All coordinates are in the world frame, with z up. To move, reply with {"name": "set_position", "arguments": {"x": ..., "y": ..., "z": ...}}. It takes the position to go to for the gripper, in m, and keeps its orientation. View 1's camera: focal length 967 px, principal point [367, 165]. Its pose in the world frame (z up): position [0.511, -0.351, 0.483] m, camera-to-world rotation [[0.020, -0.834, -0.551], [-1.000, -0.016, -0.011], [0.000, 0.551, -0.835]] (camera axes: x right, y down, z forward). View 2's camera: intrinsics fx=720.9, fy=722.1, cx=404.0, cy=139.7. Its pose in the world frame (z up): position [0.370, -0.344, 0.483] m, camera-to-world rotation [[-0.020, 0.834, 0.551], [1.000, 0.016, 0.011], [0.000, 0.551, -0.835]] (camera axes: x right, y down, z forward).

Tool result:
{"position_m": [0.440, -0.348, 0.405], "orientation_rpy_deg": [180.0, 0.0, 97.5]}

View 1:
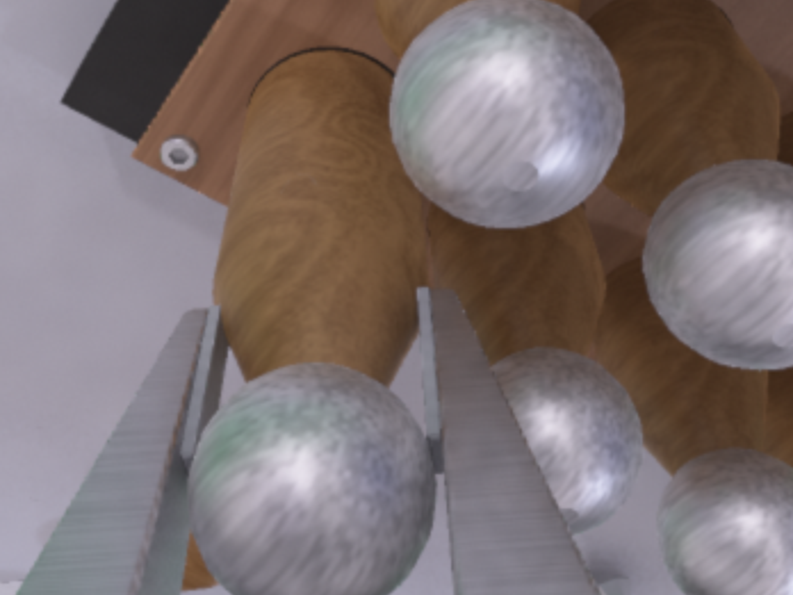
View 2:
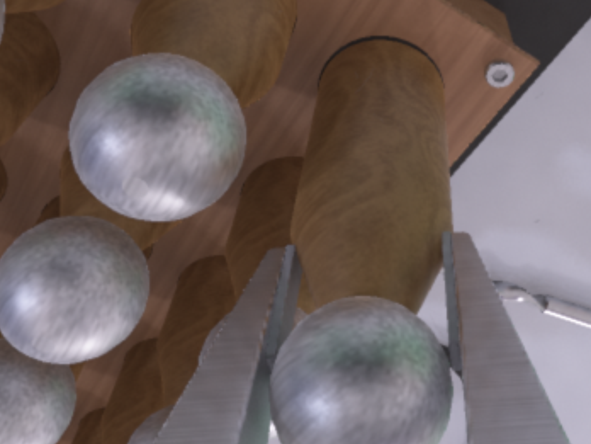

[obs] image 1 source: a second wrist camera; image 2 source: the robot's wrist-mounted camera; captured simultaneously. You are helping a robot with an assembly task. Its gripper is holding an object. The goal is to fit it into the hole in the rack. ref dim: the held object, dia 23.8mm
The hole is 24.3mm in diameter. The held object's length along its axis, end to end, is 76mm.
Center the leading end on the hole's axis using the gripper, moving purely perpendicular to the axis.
{"name": "set_position", "arguments": {"x": 0.440, "y": -0.348, "z": 0.405}}
